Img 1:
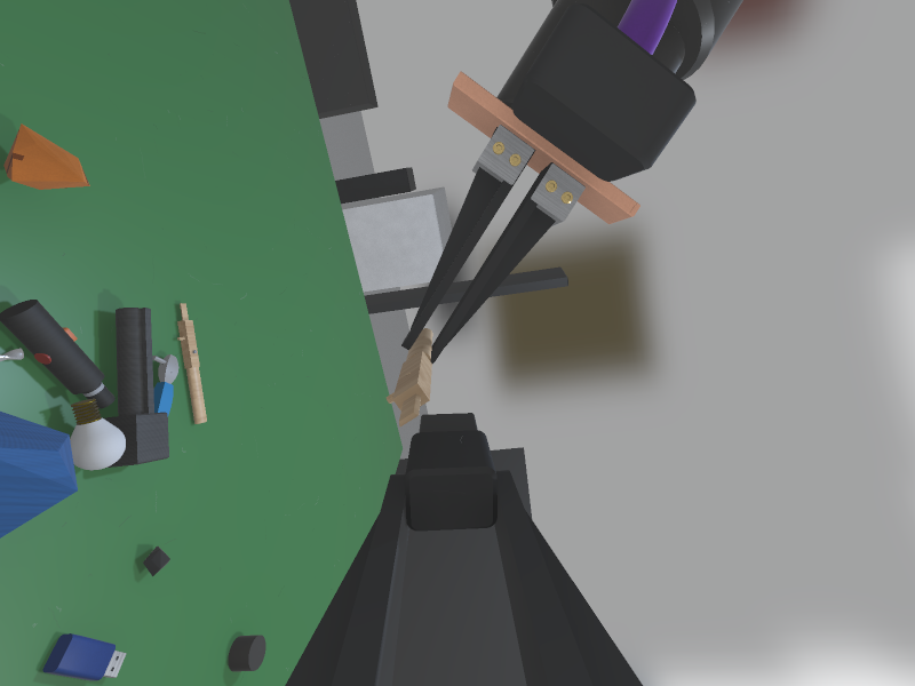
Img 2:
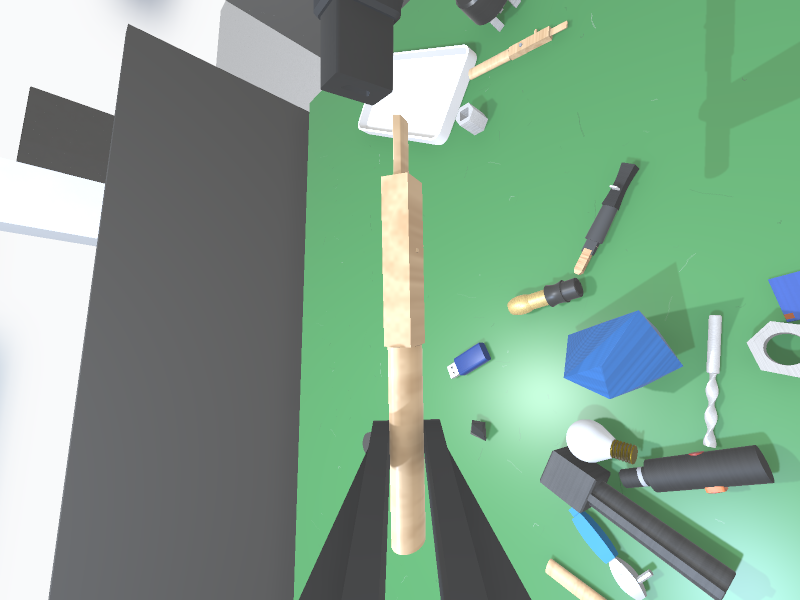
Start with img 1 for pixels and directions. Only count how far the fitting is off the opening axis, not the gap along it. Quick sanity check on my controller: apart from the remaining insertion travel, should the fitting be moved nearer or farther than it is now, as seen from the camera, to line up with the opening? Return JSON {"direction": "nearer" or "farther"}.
{"direction": "farther"}
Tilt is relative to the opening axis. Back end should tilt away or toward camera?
away
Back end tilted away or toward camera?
toward
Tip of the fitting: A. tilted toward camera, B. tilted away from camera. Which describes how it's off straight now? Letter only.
B
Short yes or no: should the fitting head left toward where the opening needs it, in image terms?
No
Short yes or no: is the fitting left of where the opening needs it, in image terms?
Yes
